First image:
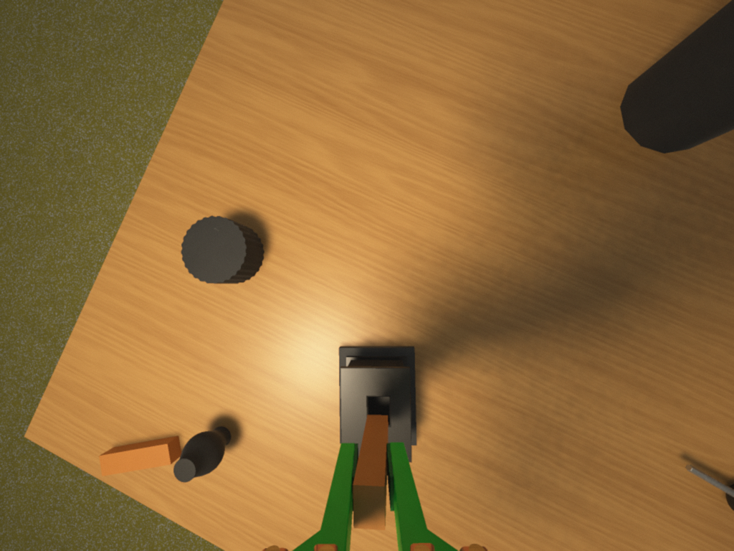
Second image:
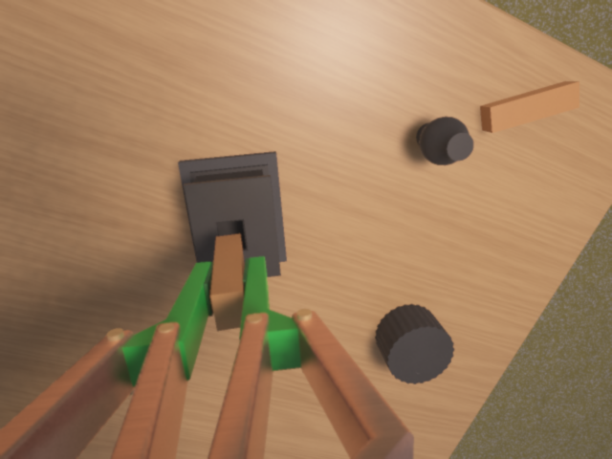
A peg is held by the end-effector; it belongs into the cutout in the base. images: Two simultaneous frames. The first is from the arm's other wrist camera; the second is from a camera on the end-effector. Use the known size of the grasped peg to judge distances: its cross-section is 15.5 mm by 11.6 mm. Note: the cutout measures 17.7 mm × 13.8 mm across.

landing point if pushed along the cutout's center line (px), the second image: (231, 235)
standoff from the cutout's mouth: 19.4 mm
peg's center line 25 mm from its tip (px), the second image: (230, 272)
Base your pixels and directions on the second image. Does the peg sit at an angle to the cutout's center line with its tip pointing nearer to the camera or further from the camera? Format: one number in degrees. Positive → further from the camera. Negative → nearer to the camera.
0
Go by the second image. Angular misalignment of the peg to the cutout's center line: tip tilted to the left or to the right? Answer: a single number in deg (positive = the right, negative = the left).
-1
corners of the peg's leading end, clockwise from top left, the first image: (367, 414), (387, 415), (388, 443), (367, 442)
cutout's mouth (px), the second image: (231, 237)
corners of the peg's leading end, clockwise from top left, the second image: (216, 236), (240, 233), (244, 262), (220, 265)
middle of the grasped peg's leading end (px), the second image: (230, 249)
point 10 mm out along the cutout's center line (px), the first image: (378, 418)
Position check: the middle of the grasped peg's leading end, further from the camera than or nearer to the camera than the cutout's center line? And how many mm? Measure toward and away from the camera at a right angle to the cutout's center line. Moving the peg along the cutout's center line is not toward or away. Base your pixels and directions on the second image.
nearer, 1.3 mm
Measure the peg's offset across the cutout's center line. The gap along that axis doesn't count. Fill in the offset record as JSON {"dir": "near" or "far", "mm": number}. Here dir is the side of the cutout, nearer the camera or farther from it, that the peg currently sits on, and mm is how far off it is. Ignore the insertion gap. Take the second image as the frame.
{"dir": "near", "mm": 1.3}
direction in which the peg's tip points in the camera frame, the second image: [-0.17, -0.36, 0.92]
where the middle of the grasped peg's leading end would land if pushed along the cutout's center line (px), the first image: (378, 413)
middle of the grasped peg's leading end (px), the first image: (377, 429)
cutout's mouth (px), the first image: (378, 411)
